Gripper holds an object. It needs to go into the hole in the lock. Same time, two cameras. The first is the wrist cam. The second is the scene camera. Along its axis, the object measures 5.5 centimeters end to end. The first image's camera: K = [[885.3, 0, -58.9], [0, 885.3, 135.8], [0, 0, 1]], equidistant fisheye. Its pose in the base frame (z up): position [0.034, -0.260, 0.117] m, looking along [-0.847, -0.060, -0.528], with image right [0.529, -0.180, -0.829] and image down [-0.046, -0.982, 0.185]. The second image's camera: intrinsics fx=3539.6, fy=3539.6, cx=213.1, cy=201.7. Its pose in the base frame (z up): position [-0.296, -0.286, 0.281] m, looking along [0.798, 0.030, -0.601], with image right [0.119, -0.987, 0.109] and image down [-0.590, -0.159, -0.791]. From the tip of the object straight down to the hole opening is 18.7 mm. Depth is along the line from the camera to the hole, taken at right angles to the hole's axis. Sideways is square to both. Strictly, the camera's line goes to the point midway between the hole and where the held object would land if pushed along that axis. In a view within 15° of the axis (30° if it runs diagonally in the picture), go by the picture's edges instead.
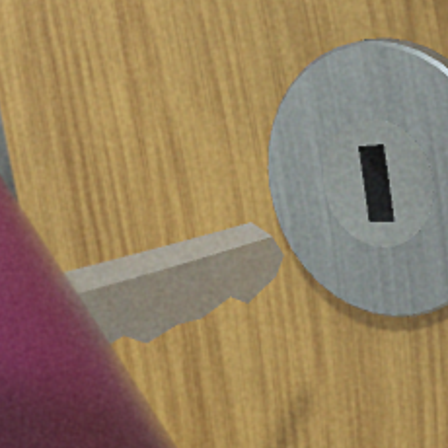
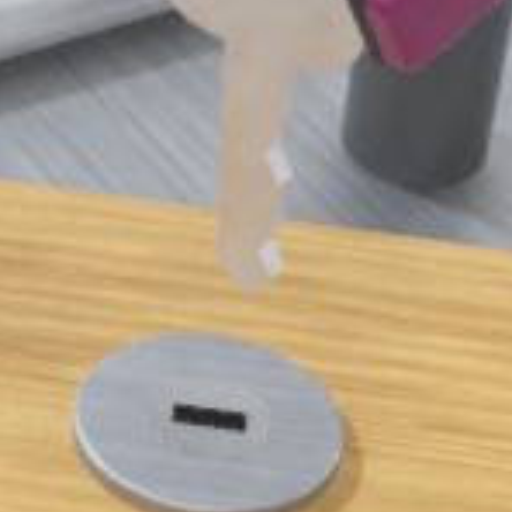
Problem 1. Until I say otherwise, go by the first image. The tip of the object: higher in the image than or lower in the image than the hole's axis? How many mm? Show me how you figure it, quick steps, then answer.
Tip at (270, 258), hole at (376, 183)
Gap along the axis ≈ 18.7 mm
Pushed straight in, it lands at (375, 206)
Its miss has a component of 19.4 px down in the image
Scale that way ≈ 9.86 px/mm
Offset = 19.4 / 9.86 = 2.0 mm
Answer: Lower, 2.0 mm

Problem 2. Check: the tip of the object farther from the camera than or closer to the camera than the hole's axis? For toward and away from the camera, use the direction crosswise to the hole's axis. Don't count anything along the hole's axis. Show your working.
The first image: tip at (270, 258), hole at (376, 183)
The second image: tip at (251, 285), hole at (209, 418)
Let g be the gap along the axis, d the offset away from the first image's camera, and s the offset downward in the first image
s ≈ 2.0 mm
In the first image it looks 11.0 mm out along the axis: 0.53 g + 0.85 d - 0.02 s = 11.0
In the second image it looks 13.9 mm out along the axis: 0.76 g - 0.61 d + 0.22 s = 13.9
Solving: g = 18.8 mm, d = 1.3 mm
Answer: Farther

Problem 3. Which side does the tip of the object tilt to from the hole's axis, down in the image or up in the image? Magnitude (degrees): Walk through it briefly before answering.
Tip at (270, 258)
20 mm back along its center line: (99, 313)
If it were straight, that would be at (103, 335)
The difference has a component of 22.1 px up in the image
At about 13.91 px/mm, that's 22.1 / 13.91 = 1.6 mm
Its tail end leans asin(1.6 / 20) = 5° that way, so its tip points down in the image
Answer: Down, 5 degrees

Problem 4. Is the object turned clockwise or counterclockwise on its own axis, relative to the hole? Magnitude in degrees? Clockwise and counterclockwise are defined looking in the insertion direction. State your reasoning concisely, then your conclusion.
Across its tip, its midline runs from (260, 251) to (280, 265)
Matched to the hole, that would run from (259, 258) to (280, 259)
So it's rolled about 30° clockwise
Answer: Clockwise, 30 degrees
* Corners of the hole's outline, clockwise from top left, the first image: (358, 146), (384, 143), (394, 221), (369, 222)
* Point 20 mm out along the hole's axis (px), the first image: (262, 236)
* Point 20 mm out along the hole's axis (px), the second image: (231, 269)
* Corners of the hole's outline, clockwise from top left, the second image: (173, 403), (248, 413), (245, 432), (171, 422)
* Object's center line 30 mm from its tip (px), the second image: (262, 43)
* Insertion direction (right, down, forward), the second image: [-0.11, 0.79, 0.60]
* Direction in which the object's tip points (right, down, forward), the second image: [-0.03, 0.80, 0.60]
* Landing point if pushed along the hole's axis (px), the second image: (230, 424)
